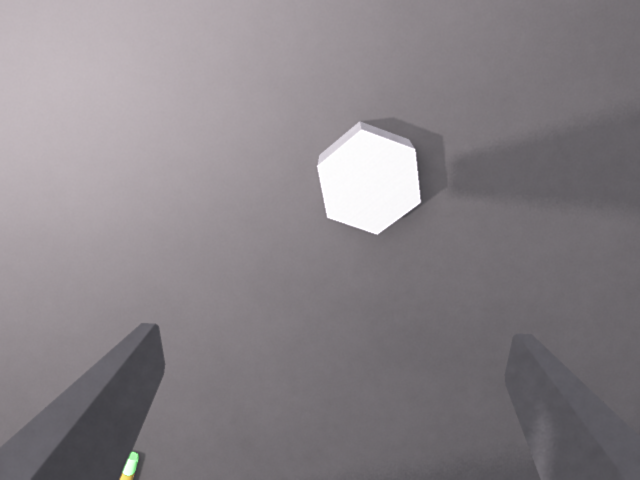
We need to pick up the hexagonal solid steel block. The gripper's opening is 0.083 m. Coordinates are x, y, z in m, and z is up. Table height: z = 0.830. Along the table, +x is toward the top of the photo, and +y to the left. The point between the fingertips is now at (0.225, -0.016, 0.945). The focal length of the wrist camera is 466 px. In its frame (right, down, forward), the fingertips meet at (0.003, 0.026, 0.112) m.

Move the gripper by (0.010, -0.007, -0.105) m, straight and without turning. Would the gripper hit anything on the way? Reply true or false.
false

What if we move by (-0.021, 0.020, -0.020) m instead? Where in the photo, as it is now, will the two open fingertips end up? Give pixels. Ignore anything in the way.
(130, 358) and (406, 367)

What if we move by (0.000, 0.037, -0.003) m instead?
(23, 333) and (353, 342)

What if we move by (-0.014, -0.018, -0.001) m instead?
(238, 389) and (569, 400)

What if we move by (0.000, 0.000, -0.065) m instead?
(223, 235) and (449, 240)
